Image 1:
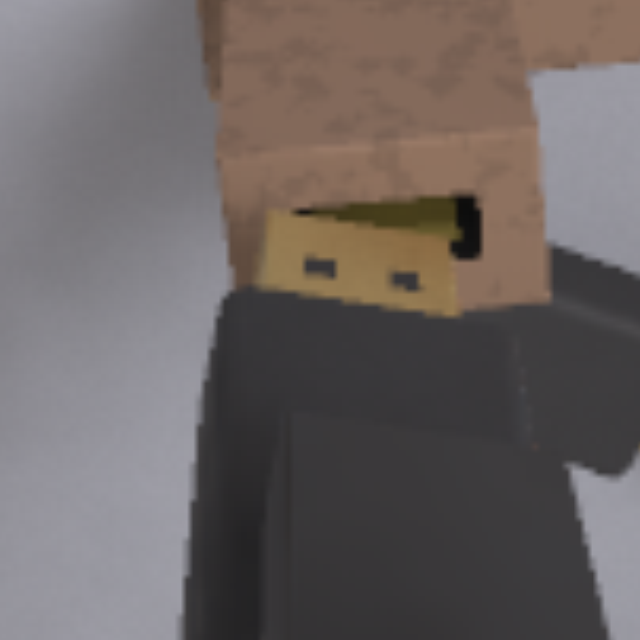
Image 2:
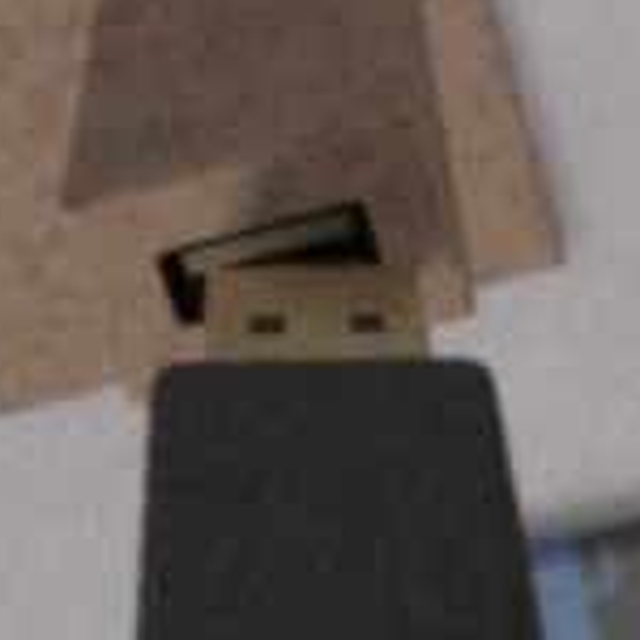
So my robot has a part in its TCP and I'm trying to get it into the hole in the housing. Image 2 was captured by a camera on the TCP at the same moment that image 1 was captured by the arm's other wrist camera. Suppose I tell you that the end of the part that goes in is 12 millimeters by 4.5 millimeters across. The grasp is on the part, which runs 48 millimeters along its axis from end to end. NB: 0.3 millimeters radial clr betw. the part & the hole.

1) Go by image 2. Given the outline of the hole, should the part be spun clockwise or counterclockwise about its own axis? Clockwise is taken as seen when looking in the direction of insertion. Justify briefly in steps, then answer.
Across its tip, its midline runs from [207, 301] to [420, 297]
Matched to the hole, that would run from [211, 327] to [416, 271]
So it's rolled about 16° clockwise
Answer: Counterclockwise
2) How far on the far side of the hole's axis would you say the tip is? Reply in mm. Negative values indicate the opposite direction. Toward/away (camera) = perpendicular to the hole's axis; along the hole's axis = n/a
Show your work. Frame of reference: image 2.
Image 2: tip at [313, 299], hole at [270, 263]
Image 1: tip at [352, 252], hole at [386, 234]
Let g be the gap along the axis, d the offset away from image 2's camera, and s the offset to the right in image 2
s ≈ 2.4 mm
In image 2 it looks 1.9 mm out along the axis: 0.5 g + 0.87 d - 0.02 s = 1.9
In image 1 it looks 1.0 mm out along the axis: 0.58 g - 0.79 d - 0.2 s = 1.0
Solving: g = 3.1 mm, d = 0.4 mm
Answer: 0.4
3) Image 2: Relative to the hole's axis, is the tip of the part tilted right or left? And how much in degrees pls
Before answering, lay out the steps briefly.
Tip at [313, 299]
10 mm back along its center line: [321, 411]
If it were straight, that would be at [318, 403]
The difference has a component of 2.6 px right
At about 19.34 px/mm, that's 2.6 / 19.34 = 0.1 mm
Its back end leans asin(0.1 / 10) = 1° that way, so its tip points left
Answer: 1° left
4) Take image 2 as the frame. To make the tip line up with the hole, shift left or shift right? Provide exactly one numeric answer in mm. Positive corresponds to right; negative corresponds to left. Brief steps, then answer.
Tip at [313, 299], hole at [270, 263]
Gap along the axis ≈ 3.1 mm
Pushed straight in, it lands at [312, 270]
Its miss has a component of 42.2 px right
Scale that way ≈ 17.36 px/mm
Offset = 42.2 / 17.36 = 2.4 mm
Answer: -2.4
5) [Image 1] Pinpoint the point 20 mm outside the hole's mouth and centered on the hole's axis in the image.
[402, 450]
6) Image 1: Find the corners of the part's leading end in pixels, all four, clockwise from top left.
[267, 207], [450, 236], [436, 296], [254, 267]
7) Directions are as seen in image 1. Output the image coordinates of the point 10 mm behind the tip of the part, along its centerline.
[356, 349]
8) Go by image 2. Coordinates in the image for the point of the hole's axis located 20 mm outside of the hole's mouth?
[271, 479]
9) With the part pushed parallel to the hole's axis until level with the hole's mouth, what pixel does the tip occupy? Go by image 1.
[351, 223]
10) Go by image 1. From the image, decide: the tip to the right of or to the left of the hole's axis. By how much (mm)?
2.3 mm left
